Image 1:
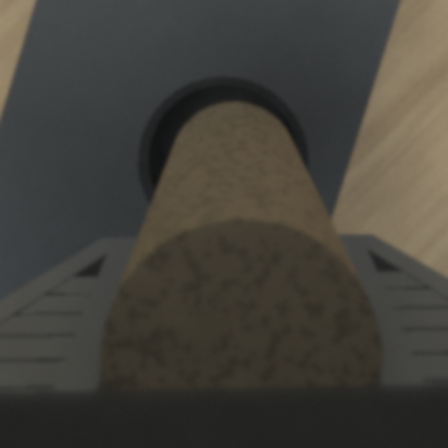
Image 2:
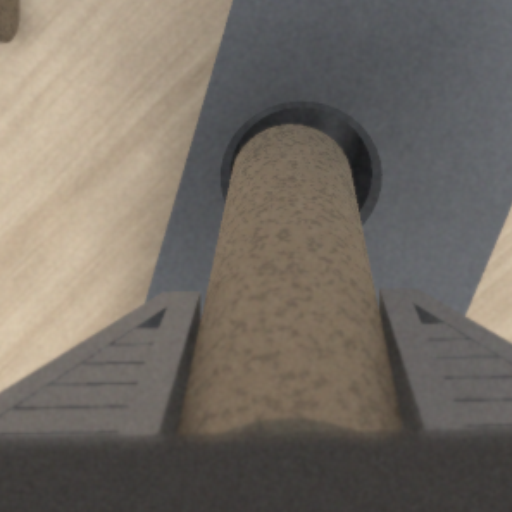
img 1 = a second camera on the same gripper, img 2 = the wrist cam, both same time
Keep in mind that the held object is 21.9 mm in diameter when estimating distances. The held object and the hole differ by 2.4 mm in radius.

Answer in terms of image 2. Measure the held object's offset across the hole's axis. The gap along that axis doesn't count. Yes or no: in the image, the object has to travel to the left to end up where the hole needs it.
No
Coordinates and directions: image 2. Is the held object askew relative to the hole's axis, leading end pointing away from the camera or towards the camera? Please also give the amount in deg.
towards, 1°
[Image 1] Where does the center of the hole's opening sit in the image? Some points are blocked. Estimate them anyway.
[223, 161]
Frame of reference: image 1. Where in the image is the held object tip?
[233, 165]
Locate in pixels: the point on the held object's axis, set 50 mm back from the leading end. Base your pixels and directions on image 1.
[237, 261]
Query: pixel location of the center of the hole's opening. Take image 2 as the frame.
[301, 178]
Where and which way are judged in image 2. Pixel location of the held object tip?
[291, 181]
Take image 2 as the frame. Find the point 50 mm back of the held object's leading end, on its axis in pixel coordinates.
[290, 355]
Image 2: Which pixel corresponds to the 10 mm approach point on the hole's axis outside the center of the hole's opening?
[302, 201]
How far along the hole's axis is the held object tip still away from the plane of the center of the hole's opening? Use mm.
2 mm
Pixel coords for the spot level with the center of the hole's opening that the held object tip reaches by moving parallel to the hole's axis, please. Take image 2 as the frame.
[291, 177]
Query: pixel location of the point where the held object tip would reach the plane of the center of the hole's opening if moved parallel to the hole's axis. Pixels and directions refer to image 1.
[233, 162]
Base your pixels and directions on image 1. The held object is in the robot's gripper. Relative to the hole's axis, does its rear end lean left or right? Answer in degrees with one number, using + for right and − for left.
+1
